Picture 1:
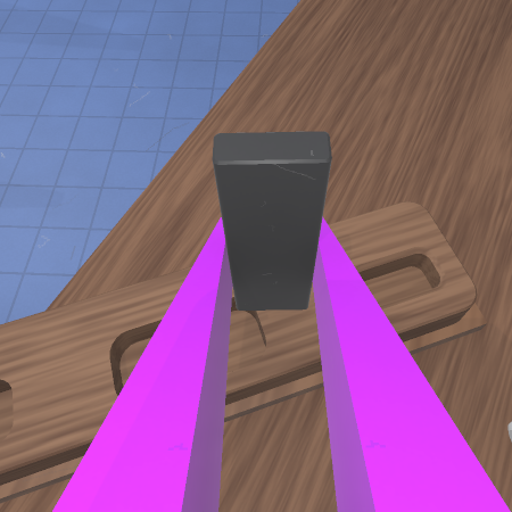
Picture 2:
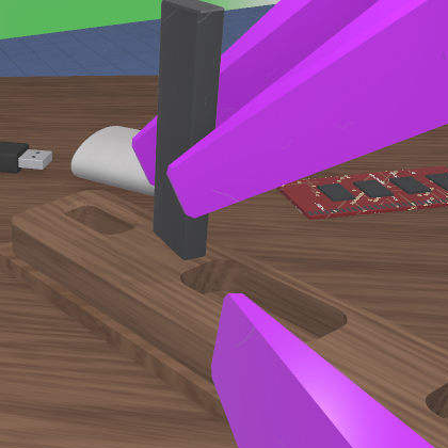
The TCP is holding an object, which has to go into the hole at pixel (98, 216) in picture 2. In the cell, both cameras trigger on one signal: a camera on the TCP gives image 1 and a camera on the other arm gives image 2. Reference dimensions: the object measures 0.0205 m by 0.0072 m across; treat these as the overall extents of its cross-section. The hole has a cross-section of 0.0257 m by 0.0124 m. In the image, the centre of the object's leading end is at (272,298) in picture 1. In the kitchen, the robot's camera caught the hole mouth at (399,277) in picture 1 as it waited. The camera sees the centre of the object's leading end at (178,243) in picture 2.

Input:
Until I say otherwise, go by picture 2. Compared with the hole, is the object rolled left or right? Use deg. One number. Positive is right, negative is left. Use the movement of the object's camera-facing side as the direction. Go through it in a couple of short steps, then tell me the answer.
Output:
Across its lower end, its midline runs from (168,245) to (188,241)
Matched to the hole, that would run from (170,247) to (186,240)
So it's rolled about 18° left
So: -18

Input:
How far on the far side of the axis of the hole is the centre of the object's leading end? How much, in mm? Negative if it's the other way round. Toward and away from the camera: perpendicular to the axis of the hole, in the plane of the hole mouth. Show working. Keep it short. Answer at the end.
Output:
Picture 2: lower end at (178,243), hole at (98,216)
Picture 1: lower end at (272,298), hole at (399,277)
Let g be the gap along the axis, d the offset away from picture 2's camera, and s the offset to the right in picture 2
s ≈ 24.3 mm
In picture 2 it looks -8.3 mm out along the axis: 0.9 g + 0.43 d - 0.02 s = -8.3
In picture 1 it looks -28.6 mm across the axis (right is positive): 0.99 d + 0.13 s = -28.6
Solving: g = 6.6 mm, d = -32.1 mm
So: -32.1
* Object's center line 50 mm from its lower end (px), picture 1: (271,200)
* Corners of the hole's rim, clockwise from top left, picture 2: (60,209), (89,199), (138,223), (109,234)
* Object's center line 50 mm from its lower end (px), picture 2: (188,70)
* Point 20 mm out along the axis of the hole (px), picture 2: (98,160)
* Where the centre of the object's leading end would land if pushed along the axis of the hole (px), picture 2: (177,263)
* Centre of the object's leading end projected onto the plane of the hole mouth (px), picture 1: (272,307)
